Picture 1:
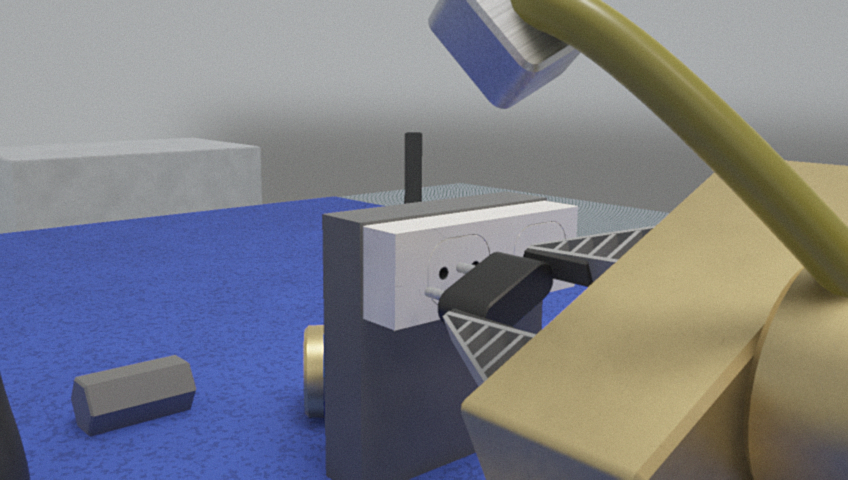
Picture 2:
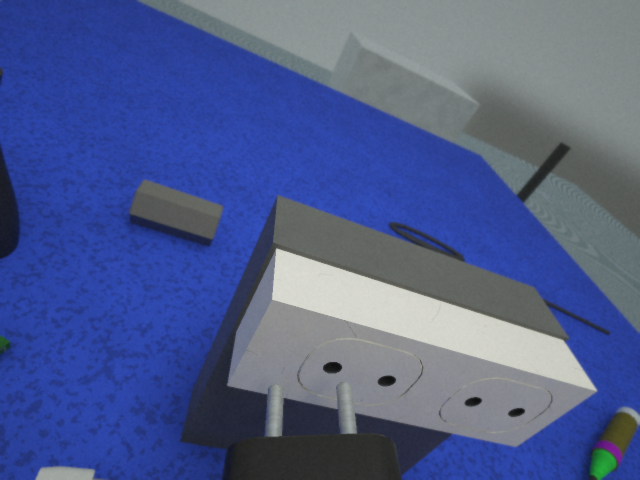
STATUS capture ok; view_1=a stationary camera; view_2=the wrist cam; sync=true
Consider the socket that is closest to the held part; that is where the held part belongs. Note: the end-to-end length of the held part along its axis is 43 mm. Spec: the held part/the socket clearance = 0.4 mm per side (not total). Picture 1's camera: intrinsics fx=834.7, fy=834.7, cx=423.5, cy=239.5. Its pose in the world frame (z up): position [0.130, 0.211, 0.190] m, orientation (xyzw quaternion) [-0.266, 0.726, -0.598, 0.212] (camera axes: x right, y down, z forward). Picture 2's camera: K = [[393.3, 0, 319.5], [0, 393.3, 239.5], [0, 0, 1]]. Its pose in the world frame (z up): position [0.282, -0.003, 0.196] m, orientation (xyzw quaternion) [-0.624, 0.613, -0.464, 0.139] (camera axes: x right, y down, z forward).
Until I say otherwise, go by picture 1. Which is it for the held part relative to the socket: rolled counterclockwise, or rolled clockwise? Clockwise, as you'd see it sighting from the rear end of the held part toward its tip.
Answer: Counterclockwise

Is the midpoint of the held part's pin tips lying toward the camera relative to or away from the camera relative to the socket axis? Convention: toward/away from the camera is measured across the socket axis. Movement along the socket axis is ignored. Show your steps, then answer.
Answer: Picture 1: tip at x=443, y=279, socket at x=459, y=270
Picture 2: tip at x=310, y=386, socket at x=360, y=374
Let g be the gap along the axis, d the offset away from picture 1's camera, and s the offset downward in picture 1
s ≈ 5.5 mm
In picture 1 it looks -5.6 mm out along the axis: 0.71 g + 0.7 d - 0.01 s = -5.6
In picture 2 it looks -14.4 mm across the axis (right is positive): 0.62 d - 0.79 s = -14.4
Solving: g = 8.2 mm, d = -16.2 mm
So: Toward

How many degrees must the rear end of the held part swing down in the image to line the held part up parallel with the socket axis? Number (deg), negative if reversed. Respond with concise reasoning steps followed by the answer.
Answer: Tip at x=443, y=279
30 mm back along its center line: x=495, y=293
If it were straight, that would be at x=495, y=293
The difference has a component of 0.0 px down in the image
At about 2.57 px/mm, that's 0.0 / 2.57 = 0.0 mm
Its rear end leans asin(0.0 / 30) = 0° that way
So: 0

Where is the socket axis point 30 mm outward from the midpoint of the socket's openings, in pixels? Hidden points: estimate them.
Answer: x=510, y=283

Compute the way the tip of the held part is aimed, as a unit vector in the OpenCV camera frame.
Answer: [-0.66, -0.15, 0.74]

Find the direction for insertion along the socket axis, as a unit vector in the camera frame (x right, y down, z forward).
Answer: [-0.66, -0.15, 0.74]

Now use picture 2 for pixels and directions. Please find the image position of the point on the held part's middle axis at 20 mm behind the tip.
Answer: x=311, y=461

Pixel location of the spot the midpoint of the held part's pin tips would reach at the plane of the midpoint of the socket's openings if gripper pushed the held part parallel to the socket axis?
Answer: x=309, y=361

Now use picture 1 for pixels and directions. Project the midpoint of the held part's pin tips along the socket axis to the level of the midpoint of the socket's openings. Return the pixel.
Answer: x=430, y=275

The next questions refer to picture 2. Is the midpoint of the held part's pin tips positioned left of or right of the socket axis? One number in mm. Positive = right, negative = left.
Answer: -15.0

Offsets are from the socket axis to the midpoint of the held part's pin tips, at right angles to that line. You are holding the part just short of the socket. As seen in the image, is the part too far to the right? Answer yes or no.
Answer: No
